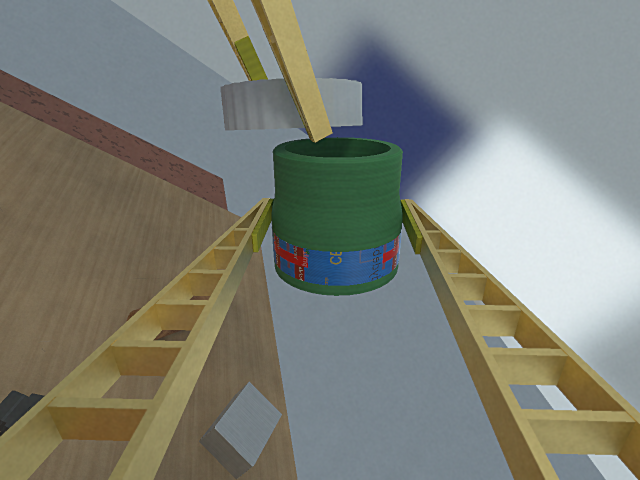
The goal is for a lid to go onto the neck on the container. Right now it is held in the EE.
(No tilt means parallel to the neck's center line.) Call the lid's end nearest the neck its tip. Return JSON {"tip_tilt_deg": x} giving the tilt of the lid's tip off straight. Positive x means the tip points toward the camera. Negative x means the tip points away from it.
{"tip_tilt_deg": 7}

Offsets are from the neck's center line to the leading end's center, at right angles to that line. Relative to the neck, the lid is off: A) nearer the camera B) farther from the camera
B

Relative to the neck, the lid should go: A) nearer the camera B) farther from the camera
A

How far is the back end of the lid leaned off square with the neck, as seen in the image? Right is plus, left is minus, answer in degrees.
-2°

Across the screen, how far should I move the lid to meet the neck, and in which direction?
15.1 mm to the right

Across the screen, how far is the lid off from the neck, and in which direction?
15.1 mm to the left
